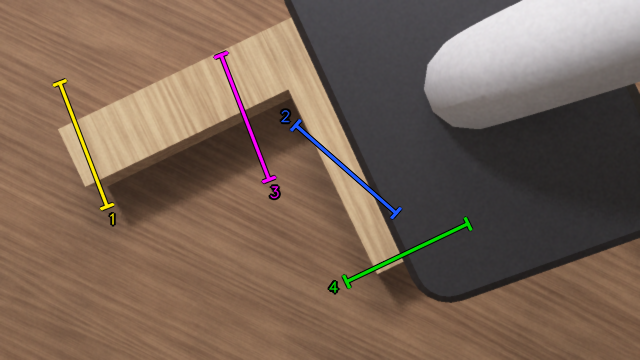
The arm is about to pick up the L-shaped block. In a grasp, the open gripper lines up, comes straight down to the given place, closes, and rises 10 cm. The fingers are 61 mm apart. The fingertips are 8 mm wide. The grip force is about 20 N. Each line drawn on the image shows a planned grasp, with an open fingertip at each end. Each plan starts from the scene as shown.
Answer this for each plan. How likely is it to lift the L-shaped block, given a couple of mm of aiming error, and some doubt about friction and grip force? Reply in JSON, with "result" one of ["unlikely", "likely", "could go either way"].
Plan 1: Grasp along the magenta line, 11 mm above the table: {"result": "likely"}
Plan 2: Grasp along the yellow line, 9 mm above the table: {"result": "likely"}
